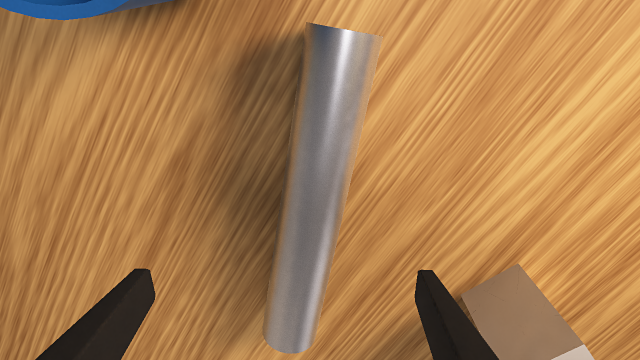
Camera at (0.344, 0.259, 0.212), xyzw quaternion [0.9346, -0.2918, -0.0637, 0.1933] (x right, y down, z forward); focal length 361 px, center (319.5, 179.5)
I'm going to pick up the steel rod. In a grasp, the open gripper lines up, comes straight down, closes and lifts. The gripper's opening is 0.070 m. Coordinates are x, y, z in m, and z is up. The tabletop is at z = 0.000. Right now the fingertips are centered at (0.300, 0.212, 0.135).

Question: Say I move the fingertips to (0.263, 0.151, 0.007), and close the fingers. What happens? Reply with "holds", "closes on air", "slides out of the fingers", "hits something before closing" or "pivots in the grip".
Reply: pivots in the grip
